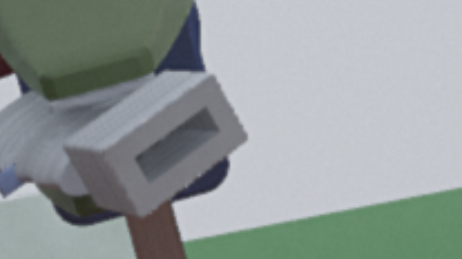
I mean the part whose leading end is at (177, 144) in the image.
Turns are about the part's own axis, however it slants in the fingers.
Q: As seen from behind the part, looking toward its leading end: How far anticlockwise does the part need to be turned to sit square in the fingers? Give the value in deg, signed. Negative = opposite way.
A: +16
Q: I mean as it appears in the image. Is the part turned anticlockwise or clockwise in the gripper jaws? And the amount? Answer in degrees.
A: anticlockwise, 16°
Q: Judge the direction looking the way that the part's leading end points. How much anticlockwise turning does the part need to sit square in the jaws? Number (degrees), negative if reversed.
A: +16
